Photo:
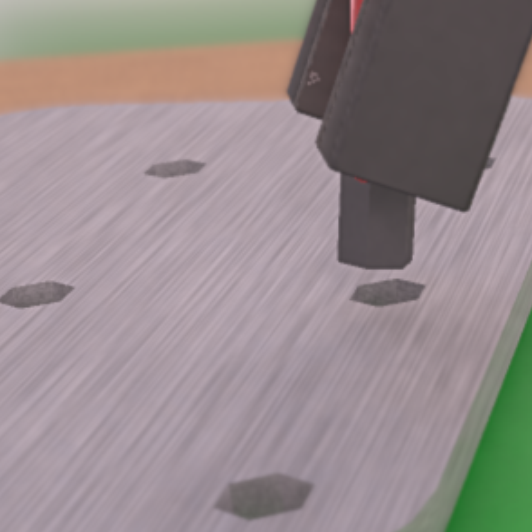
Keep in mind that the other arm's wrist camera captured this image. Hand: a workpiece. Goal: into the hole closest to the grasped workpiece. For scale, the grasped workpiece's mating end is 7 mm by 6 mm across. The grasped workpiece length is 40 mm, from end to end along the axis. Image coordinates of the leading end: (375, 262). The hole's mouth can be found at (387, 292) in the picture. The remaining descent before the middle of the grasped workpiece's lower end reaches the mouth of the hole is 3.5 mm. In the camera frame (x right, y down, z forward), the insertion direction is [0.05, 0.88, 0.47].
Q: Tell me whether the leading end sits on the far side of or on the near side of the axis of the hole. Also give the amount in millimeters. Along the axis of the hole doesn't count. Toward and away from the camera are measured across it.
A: 2 mm to the near side
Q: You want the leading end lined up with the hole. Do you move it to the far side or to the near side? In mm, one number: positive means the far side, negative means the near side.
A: 2
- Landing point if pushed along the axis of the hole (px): (379, 299)
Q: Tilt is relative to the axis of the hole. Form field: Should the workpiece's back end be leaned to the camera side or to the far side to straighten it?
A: The back end should be leaned 7.7° to the camera side.
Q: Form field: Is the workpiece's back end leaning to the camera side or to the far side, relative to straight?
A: The back end leans 7.7° to the far side.
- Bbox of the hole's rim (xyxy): [350, 279, 425, 306]
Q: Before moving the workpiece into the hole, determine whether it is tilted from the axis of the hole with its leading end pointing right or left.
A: Left
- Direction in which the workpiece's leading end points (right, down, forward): [-0.08, 0.94, 0.33]
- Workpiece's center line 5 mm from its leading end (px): (377, 206)
